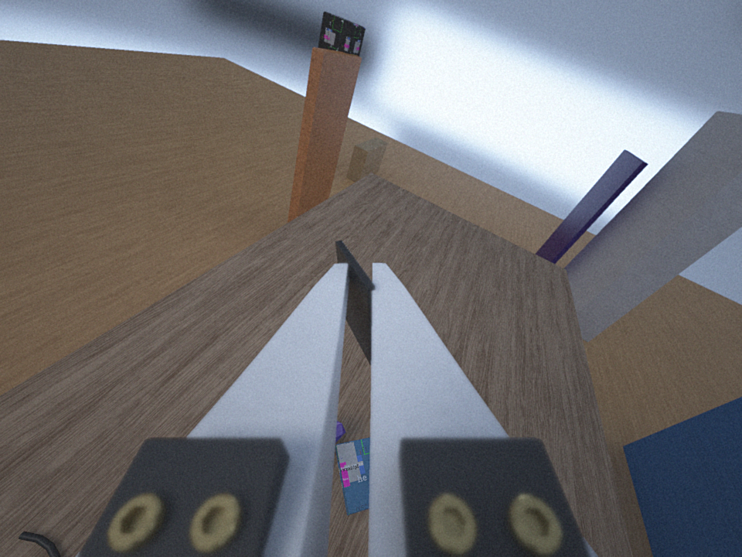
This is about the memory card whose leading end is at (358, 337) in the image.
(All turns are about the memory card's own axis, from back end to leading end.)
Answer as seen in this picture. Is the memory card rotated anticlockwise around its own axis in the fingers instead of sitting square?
Yes
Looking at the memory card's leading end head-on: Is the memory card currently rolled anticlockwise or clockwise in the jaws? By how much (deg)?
25° clockwise
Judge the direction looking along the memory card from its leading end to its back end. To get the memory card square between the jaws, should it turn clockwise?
No
